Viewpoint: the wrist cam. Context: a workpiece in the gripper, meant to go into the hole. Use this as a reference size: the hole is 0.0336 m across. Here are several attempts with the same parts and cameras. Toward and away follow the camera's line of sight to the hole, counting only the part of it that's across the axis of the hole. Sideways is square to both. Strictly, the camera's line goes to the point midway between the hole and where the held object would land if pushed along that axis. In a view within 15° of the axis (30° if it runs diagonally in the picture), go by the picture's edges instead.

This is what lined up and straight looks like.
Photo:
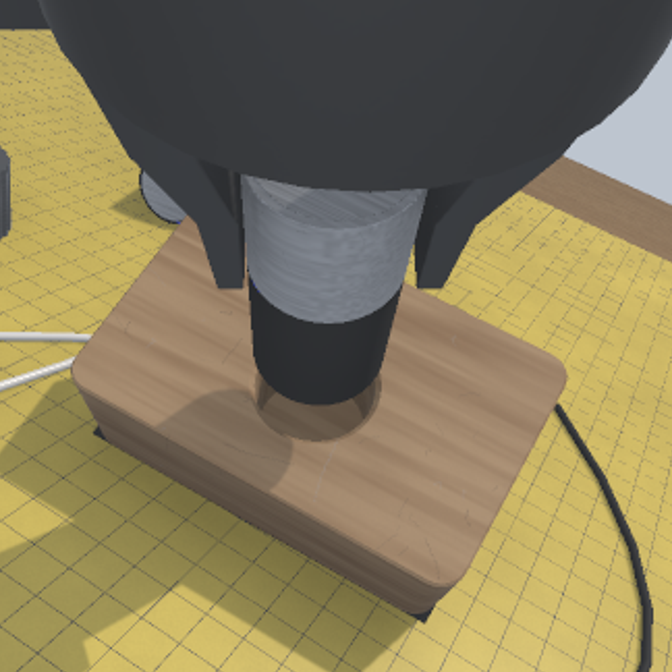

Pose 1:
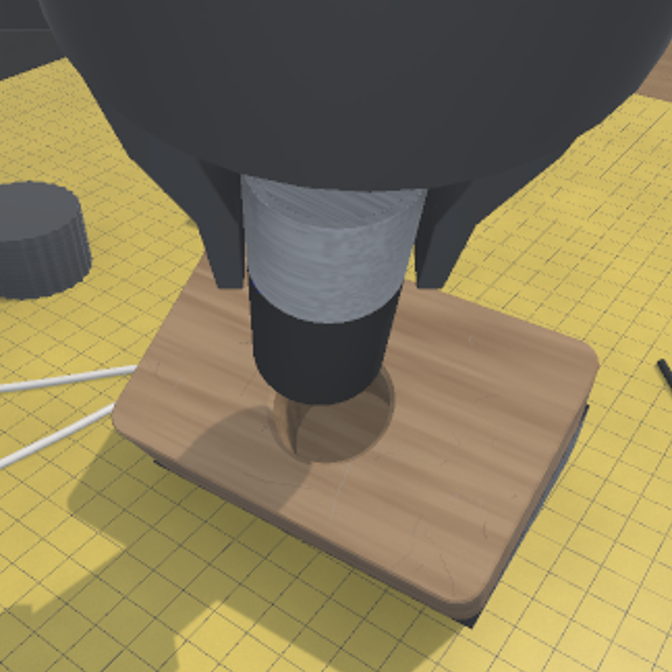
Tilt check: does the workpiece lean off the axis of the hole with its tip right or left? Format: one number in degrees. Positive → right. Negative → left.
-15.7

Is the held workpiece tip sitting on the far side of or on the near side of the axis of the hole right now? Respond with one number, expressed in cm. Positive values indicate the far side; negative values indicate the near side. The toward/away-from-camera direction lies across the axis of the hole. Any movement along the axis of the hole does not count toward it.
0.46

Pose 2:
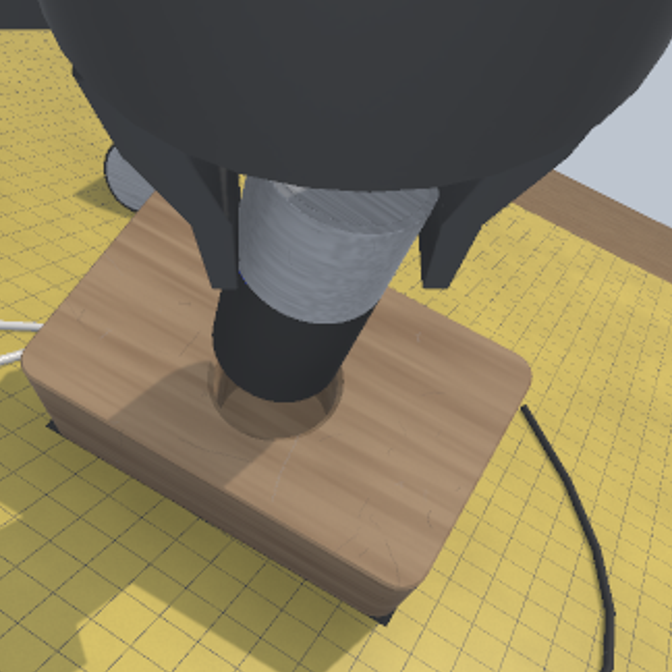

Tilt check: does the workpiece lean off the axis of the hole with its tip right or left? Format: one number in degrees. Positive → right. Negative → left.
-10.0

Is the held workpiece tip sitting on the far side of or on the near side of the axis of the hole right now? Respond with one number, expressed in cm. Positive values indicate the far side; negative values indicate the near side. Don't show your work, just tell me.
0.23
